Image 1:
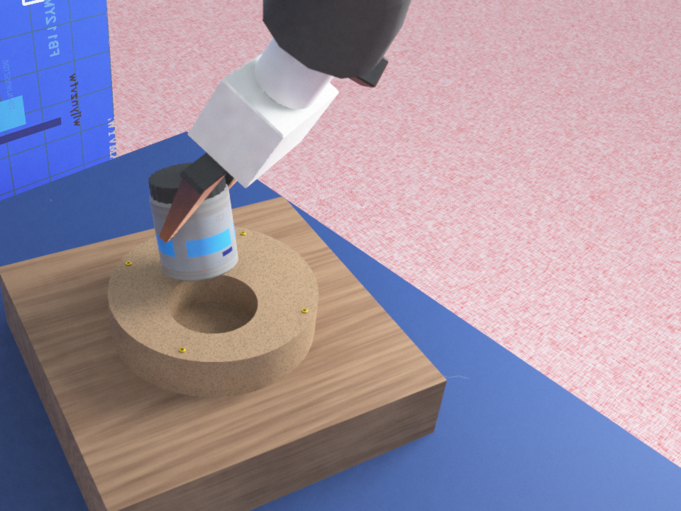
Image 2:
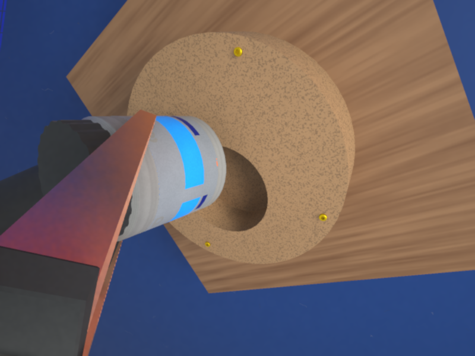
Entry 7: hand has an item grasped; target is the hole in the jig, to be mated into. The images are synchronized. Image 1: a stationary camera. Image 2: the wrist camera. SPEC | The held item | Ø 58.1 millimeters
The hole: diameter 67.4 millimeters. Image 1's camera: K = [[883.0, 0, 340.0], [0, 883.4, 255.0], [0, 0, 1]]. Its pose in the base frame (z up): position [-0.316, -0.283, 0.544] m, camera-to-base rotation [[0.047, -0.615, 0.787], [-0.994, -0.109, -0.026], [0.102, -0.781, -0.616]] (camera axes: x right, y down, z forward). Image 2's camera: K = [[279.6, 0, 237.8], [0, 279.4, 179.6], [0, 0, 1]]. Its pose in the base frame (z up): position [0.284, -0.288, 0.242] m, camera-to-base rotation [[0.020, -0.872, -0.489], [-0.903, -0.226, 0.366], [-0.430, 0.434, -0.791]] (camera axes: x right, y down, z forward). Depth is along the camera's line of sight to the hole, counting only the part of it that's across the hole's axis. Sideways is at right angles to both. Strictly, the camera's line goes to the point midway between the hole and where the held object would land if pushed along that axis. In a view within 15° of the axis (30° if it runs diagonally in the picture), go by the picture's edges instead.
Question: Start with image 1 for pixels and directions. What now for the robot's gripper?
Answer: Tilt the item's rear end 9° right and 14° to the near side, pivoting on its leading end. Shift the item 0.0098 m right and 0.0266 m to the near side. Then push it straight in.
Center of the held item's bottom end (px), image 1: (200, 265)
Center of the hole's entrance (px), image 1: (213, 302)
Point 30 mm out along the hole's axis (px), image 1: (213, 272)
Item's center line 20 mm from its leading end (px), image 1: (196, 241)
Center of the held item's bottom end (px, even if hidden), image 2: (191, 163)
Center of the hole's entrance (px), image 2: (222, 191)
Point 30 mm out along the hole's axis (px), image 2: (198, 214)
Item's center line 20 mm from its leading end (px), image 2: (166, 167)
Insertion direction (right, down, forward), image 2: [0.43, -0.43, 0.79]
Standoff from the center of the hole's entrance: 0.0145 m
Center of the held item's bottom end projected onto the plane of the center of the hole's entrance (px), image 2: (203, 154)
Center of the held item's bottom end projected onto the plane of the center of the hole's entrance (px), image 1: (200, 279)
